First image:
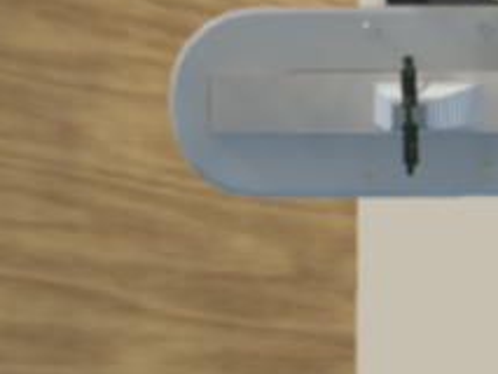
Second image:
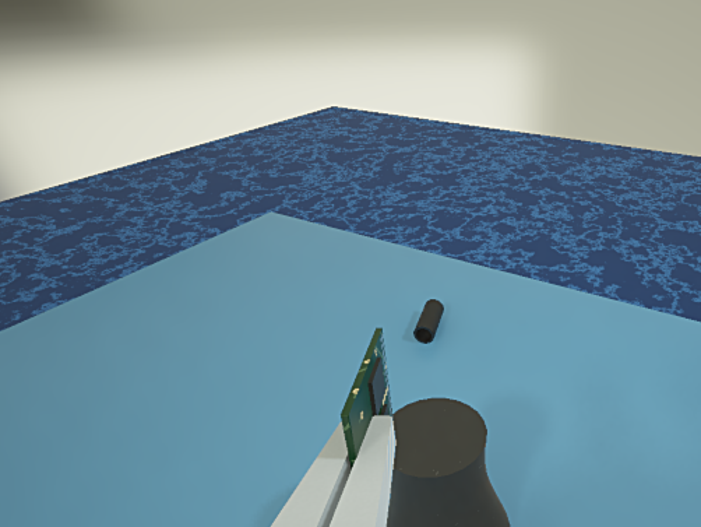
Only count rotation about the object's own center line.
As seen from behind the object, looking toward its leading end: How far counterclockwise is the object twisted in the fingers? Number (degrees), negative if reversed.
-1

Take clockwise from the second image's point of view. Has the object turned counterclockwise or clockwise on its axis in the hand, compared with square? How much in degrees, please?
Clockwise, 1°
